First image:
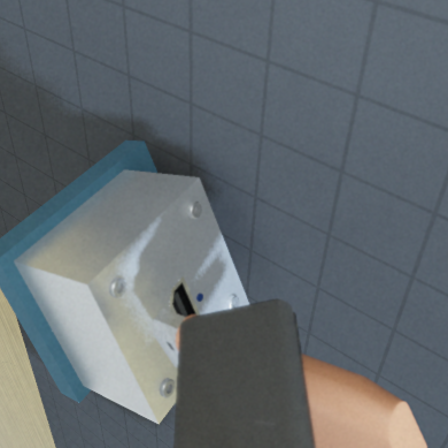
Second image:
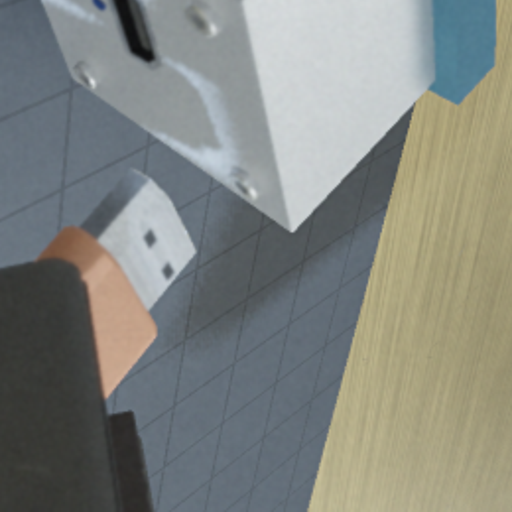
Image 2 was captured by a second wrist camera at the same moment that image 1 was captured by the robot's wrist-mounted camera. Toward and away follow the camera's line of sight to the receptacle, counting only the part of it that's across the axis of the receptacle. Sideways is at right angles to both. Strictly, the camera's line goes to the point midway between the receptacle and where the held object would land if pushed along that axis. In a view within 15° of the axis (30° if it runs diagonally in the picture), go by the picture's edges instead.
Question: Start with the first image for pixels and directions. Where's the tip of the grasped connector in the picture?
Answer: (170, 341)
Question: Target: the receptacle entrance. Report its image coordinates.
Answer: (186, 312)
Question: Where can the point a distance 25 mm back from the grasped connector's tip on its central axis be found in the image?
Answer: (266, 382)
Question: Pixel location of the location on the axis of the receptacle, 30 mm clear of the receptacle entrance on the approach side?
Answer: (293, 346)
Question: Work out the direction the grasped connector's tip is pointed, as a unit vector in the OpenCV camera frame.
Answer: [-0.69, 0.01, 0.72]
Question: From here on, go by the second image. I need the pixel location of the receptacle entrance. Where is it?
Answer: (132, 21)
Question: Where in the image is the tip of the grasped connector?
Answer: (168, 214)
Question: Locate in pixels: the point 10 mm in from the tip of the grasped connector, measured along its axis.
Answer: (108, 285)
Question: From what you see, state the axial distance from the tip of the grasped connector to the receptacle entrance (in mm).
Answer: 12.5
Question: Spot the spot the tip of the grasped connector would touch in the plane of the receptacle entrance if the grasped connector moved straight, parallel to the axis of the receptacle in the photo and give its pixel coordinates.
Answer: (244, 137)
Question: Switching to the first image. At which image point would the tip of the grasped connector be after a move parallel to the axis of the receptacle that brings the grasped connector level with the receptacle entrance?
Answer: (129, 325)
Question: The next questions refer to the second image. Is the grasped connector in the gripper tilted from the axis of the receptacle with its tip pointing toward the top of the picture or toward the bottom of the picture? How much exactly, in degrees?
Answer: 4° up
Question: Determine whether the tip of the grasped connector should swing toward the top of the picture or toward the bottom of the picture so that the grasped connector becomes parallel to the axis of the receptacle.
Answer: Down
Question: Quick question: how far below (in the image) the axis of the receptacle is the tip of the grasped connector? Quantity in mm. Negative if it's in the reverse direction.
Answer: 17.5
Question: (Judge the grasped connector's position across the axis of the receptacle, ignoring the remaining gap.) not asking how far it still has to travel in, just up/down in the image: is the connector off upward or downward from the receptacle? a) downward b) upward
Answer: a
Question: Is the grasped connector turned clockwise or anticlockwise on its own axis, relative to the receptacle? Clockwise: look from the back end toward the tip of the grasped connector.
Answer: Anticlockwise
